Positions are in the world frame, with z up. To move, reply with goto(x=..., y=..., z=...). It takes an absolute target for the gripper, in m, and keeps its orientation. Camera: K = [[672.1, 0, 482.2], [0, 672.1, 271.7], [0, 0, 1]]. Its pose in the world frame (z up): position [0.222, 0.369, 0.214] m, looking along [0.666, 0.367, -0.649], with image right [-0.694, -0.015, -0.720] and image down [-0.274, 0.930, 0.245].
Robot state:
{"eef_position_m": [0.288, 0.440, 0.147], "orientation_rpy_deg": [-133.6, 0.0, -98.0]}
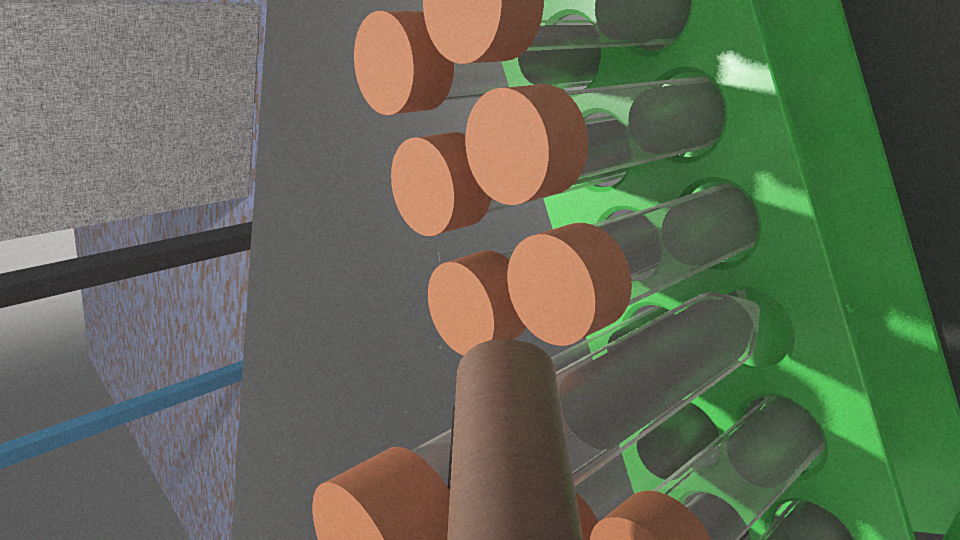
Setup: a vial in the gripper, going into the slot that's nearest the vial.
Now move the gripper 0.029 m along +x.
goto(x=0.317, y=0.440, z=0.147)
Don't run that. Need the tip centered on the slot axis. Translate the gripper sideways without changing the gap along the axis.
goto(x=0.289, y=0.447, z=0.147)
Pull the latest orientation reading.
[-133.6, 0.0, -98.0]
